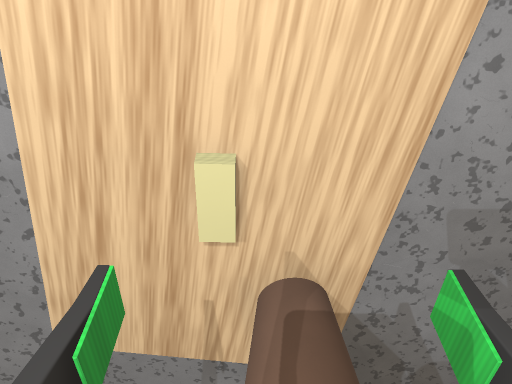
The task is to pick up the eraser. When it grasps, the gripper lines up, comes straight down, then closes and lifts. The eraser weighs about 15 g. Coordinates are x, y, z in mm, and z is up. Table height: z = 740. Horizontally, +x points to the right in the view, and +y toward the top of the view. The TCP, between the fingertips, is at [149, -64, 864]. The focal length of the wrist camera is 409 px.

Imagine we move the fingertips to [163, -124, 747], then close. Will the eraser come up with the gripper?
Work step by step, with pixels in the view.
Open fingertips: [209, 216] and [370, 218]
Their height above the table: 7 mm
Way in: a finger hits the eraser at [207, 234].
Answer: No

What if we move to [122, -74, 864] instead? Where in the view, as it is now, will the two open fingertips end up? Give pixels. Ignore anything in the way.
[45, 310] and [351, 314]

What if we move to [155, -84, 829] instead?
[164, 259] and [409, 262]
